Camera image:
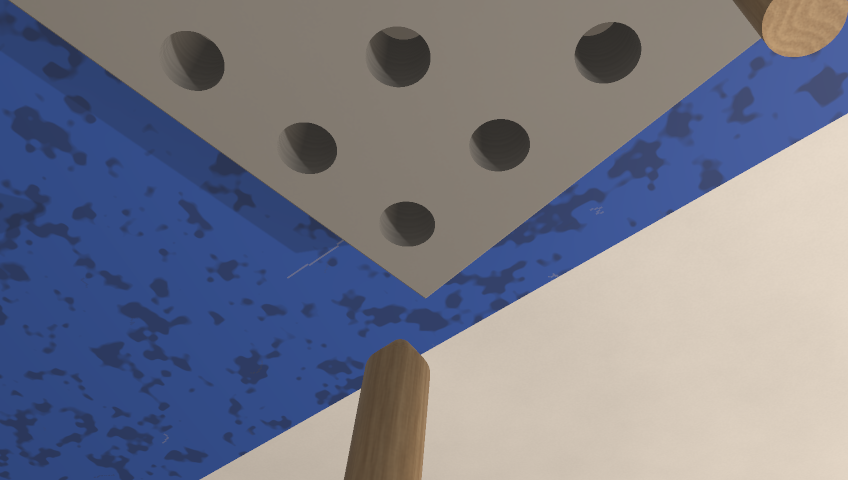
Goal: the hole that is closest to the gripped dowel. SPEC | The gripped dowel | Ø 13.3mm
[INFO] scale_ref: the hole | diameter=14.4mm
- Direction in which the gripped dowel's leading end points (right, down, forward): [0.06, -0.52, 0.85]
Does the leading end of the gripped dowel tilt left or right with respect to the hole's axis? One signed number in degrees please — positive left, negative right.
-2.8
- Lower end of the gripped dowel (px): (400, 347)
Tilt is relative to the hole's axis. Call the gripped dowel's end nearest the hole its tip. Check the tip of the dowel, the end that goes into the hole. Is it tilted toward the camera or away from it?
Away from it
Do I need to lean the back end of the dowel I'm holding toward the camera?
No.
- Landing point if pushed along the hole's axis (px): (408, 224)
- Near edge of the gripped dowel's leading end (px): (401, 339)
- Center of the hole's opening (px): (407, 224)
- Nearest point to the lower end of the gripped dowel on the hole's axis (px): (399, 348)
